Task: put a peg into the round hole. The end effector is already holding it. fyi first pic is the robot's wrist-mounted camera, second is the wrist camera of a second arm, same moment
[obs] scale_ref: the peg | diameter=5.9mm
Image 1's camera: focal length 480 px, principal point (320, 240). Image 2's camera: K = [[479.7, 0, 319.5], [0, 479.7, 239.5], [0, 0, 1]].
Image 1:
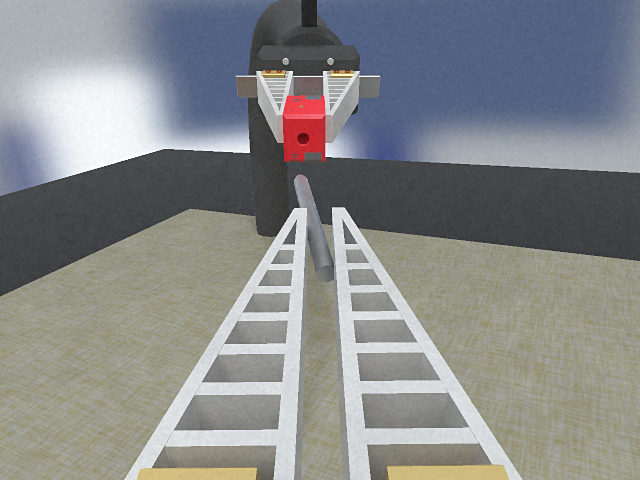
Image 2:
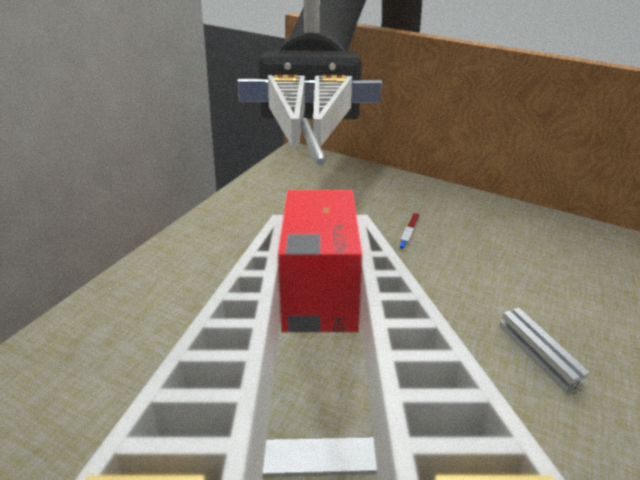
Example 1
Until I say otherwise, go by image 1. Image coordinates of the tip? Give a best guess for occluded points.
(299, 178)
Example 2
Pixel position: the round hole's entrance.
(303, 139)
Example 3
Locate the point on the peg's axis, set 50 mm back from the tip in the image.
(315, 234)
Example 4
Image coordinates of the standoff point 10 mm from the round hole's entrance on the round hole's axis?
(302, 145)
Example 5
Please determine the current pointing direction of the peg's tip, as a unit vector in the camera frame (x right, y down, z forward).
[-0.14, -0.48, 0.86]
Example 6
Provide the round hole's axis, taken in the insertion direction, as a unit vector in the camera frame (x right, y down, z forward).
[-0.01, -0.49, 0.87]
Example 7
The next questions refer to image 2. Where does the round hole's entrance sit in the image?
(321, 220)
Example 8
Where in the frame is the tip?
(320, 162)
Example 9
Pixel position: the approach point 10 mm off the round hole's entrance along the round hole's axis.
(321, 209)
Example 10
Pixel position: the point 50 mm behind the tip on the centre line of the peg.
(308, 133)
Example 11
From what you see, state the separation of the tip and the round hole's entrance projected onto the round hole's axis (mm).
60.3 mm
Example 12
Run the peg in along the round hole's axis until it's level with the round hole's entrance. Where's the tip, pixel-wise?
(321, 216)
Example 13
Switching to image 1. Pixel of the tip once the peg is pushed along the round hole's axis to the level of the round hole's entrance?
(303, 136)
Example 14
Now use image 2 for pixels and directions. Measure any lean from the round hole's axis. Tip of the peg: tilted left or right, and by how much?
Right by 7.8°
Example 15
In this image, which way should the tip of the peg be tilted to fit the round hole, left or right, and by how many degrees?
Left, 7.8 degrees
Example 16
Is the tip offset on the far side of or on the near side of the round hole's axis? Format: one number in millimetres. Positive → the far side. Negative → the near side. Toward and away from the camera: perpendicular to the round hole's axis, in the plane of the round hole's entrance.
-1.5
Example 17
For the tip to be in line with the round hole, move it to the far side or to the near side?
far side
